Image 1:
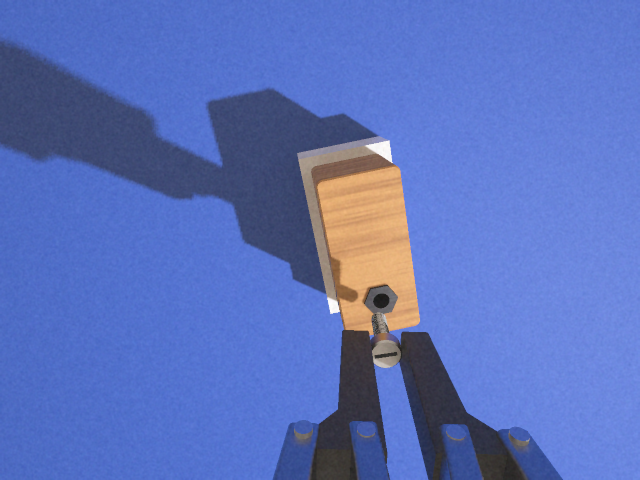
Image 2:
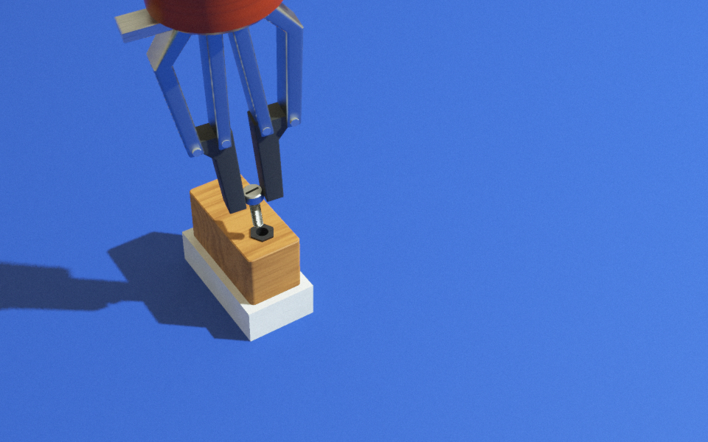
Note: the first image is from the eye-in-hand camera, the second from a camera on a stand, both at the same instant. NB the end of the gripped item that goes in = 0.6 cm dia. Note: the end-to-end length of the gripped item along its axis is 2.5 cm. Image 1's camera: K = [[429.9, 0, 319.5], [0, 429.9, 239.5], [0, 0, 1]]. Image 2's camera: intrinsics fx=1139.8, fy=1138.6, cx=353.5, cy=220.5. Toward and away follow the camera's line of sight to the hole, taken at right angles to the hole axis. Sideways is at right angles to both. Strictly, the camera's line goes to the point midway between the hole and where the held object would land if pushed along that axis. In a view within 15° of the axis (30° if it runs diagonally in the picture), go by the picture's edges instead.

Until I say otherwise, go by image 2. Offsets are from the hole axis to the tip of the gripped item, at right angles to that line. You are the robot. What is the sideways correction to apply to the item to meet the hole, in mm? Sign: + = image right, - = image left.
+2 mm
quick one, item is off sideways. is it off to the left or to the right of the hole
to the left
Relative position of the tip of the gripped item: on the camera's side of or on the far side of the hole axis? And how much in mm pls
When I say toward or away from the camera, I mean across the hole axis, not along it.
Camera's side, 4 mm
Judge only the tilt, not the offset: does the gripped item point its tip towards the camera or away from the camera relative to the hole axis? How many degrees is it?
Away, 2°
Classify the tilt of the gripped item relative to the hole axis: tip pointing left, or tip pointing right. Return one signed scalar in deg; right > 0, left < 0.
5
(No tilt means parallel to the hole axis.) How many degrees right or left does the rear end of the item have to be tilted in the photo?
5° right.
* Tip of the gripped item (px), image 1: (378, 318)
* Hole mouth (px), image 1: (381, 300)
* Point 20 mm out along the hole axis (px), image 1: (392, 325)
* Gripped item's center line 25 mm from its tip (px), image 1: (385, 355)
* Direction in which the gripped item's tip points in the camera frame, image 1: [0.03, -0.33, 0.94]
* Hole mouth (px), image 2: (262, 231)
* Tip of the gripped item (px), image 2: (258, 223)
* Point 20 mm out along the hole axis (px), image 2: (260, 204)
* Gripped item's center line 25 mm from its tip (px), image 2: (252, 190)
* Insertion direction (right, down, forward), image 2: [-0.02, 0.74, 0.67]
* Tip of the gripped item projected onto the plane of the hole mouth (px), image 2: (258, 236)
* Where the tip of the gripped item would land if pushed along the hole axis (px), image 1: (373, 307)
